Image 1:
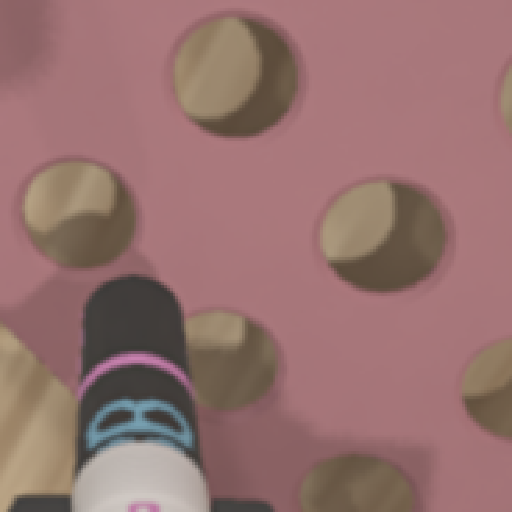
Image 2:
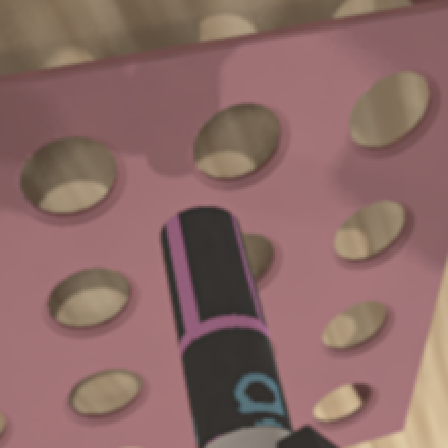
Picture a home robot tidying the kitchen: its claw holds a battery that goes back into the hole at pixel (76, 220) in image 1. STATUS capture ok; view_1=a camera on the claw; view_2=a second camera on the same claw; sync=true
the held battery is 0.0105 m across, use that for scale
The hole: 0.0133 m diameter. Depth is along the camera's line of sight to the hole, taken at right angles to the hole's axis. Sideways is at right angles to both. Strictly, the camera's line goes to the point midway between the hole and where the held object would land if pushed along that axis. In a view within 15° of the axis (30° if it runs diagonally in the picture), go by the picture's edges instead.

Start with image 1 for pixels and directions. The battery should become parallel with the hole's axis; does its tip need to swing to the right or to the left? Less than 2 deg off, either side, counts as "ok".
Right
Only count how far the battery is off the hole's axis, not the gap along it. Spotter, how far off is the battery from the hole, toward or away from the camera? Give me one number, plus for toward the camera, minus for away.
-1.8 mm
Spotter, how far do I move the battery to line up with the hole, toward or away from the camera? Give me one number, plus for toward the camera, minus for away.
+1.8 mm
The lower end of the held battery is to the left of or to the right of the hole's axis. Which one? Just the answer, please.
Right
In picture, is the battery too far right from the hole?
Yes
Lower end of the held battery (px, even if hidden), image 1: (132, 318)
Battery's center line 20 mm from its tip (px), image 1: (136, 421)
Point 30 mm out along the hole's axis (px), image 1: (8, 333)
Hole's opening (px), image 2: (240, 147)
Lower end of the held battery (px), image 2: (199, 231)
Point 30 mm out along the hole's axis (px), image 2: (327, 294)
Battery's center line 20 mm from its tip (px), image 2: (227, 360)
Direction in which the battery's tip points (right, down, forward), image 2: [-0.18, -0.76, 0.62]
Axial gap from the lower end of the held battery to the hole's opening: 12.7 mm
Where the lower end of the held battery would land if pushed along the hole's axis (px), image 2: (171, 173)
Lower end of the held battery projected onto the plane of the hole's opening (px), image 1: (150, 272)
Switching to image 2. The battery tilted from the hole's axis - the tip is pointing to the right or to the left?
Right
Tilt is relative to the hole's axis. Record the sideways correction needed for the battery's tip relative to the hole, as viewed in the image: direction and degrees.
Left, 10.0°
